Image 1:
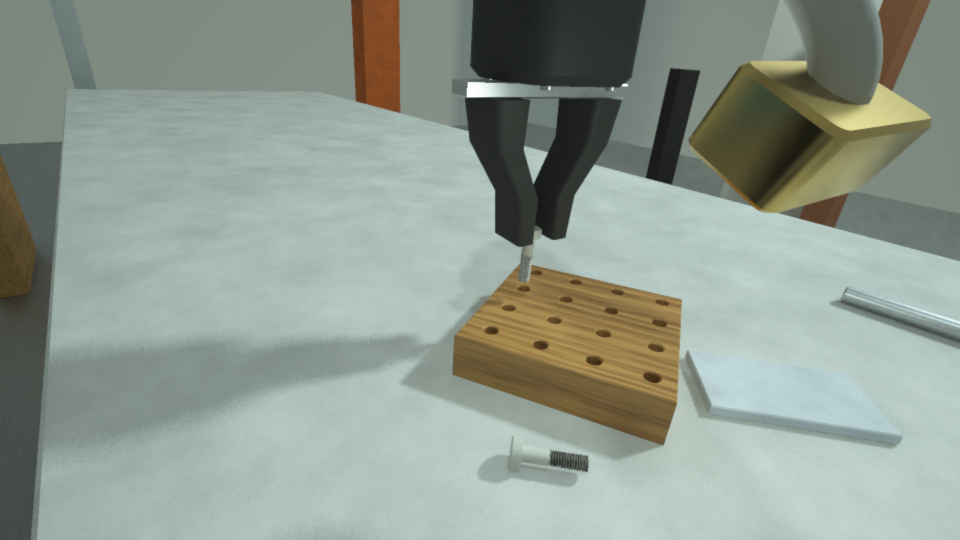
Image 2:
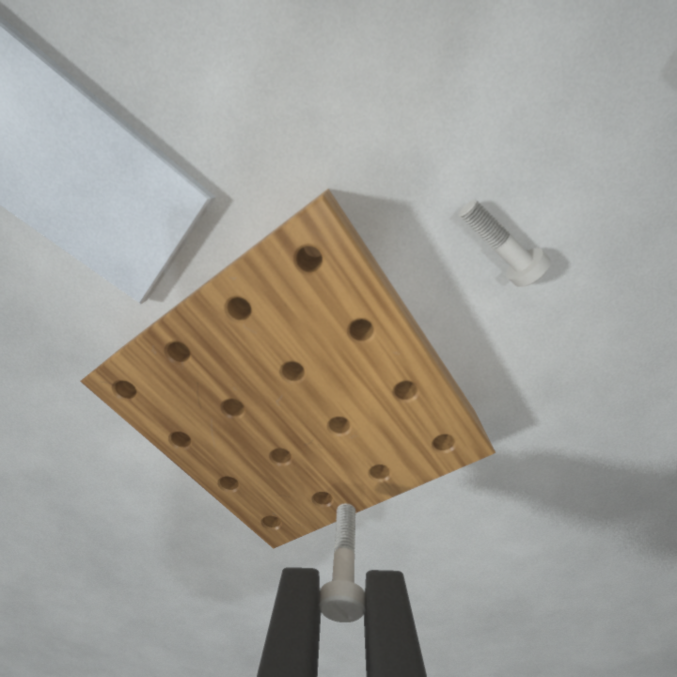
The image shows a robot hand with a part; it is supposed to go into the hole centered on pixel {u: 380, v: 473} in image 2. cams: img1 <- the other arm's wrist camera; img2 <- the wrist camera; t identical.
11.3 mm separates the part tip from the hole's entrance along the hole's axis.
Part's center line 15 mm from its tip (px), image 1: (527, 252)
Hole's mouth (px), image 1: (508, 307)
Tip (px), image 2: (346, 509)
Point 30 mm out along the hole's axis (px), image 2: (388, 563)
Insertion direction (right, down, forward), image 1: [-0.07, 0.90, 0.43]
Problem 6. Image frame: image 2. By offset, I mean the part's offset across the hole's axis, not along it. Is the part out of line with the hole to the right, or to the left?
left
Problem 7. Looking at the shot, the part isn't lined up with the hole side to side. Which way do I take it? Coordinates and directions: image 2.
Right
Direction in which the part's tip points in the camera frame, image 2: [0.08, -0.46, 0.89]
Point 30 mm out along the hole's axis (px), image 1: (514, 252)
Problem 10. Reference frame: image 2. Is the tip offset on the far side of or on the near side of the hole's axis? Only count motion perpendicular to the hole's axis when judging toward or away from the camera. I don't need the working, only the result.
Far side
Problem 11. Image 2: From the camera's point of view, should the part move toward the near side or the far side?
Toward the near side.
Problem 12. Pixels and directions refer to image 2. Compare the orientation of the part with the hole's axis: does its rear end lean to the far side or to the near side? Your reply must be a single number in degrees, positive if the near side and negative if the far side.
-1
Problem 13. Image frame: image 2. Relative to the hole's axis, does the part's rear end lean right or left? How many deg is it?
Left, 2°
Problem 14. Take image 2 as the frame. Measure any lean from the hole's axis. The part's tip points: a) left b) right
b
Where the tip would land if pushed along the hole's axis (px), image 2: (346, 480)
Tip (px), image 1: (523, 280)
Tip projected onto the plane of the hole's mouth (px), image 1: (521, 299)
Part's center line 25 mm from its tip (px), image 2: (342, 596)
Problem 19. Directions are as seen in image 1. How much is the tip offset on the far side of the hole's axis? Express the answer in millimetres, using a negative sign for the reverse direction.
10
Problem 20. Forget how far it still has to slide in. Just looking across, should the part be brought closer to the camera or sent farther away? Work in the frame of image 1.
closer
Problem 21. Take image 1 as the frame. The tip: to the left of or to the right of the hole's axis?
Right
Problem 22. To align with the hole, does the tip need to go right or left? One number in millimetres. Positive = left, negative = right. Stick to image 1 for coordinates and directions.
6
